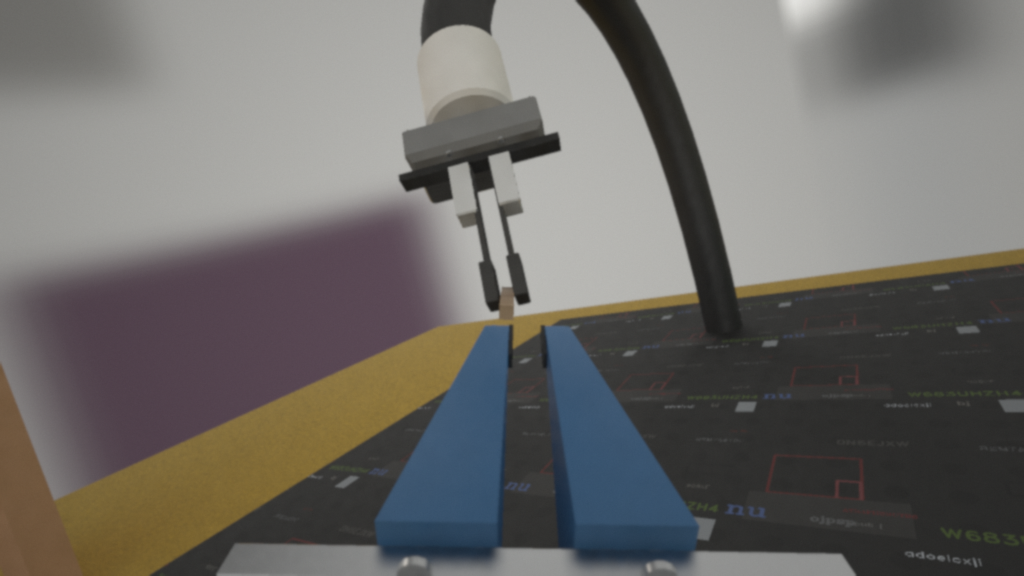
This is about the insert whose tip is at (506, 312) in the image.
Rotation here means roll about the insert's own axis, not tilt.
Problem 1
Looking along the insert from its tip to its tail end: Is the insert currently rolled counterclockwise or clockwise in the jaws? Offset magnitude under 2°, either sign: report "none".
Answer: clockwise

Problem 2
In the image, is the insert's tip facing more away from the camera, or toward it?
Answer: toward

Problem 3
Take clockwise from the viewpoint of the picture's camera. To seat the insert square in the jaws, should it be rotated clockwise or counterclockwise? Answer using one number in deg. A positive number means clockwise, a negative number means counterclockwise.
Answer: -17.6

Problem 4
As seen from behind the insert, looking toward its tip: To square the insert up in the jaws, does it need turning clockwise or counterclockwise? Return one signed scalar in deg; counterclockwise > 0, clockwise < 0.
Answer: -17.6
